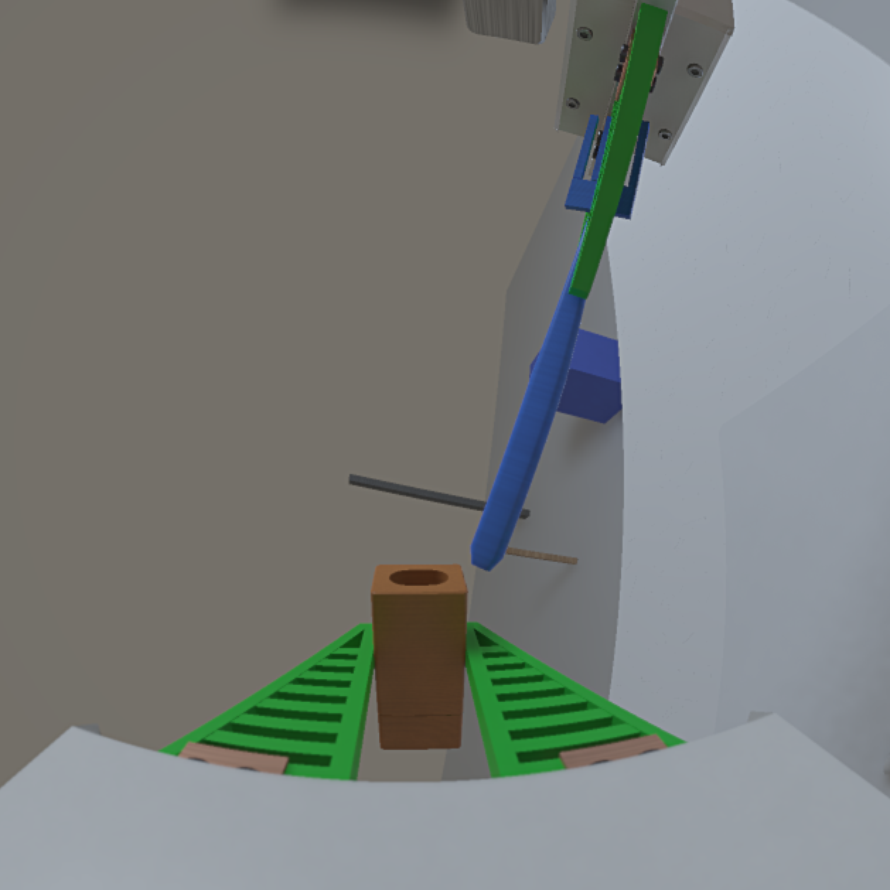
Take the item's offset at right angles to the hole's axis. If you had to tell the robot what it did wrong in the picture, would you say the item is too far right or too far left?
I'd say it's too far right.
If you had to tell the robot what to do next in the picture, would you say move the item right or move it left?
I'd say move it left.
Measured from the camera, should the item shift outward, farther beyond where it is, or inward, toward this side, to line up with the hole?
Inward
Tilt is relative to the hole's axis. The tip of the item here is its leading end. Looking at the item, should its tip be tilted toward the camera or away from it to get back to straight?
away
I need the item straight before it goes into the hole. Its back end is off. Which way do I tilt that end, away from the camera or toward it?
Toward the camera.
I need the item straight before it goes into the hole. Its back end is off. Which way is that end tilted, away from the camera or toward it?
Away from the camera.
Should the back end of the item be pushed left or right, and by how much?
Left, 19.2°
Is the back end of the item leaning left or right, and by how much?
Right, 19.2°
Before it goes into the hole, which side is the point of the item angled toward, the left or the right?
It's angled toward the left.
